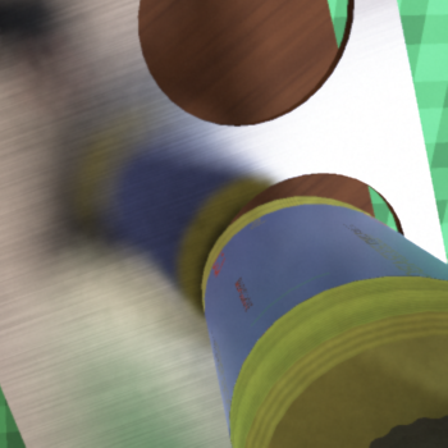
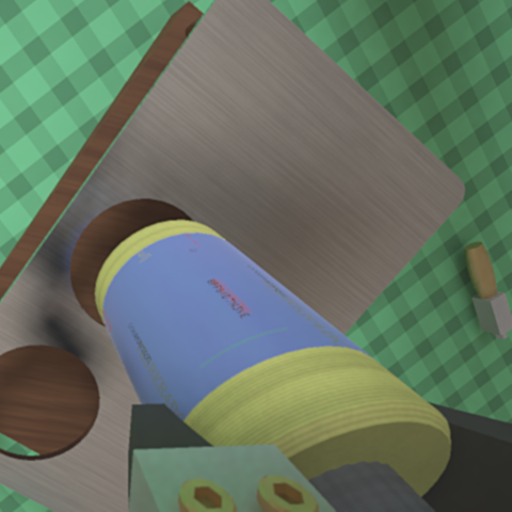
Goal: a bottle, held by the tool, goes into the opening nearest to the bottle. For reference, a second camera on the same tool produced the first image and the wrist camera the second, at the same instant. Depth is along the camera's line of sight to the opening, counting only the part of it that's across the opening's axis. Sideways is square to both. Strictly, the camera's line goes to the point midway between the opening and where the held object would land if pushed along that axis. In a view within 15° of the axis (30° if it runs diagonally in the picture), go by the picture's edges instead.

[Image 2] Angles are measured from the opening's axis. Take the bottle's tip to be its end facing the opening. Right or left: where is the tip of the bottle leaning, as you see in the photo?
left
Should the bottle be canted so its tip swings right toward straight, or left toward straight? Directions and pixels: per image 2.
Right
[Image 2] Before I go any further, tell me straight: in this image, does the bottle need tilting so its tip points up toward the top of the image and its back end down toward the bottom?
No
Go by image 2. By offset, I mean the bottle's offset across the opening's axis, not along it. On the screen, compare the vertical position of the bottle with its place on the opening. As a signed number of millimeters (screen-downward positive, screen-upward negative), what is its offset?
+2.4 mm
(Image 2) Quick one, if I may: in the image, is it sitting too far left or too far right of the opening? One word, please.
right
